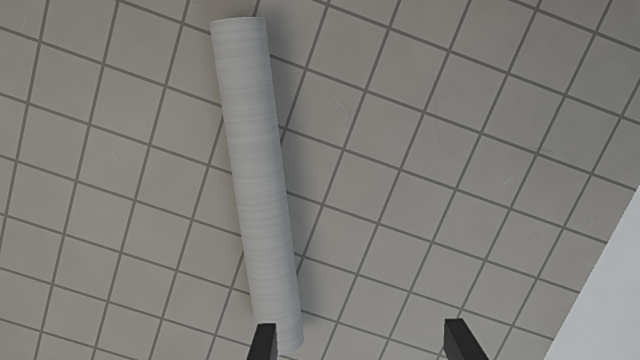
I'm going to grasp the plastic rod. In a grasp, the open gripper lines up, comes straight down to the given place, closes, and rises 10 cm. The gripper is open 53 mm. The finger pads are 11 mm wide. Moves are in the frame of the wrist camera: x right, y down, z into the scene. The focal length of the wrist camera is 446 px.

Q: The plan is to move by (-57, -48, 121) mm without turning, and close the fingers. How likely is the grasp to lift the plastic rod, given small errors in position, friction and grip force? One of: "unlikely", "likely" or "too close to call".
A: likely

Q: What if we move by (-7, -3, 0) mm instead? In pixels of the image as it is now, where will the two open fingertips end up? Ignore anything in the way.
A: (255, 330) and (422, 325)

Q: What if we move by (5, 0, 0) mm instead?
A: (293, 338) and (460, 334)
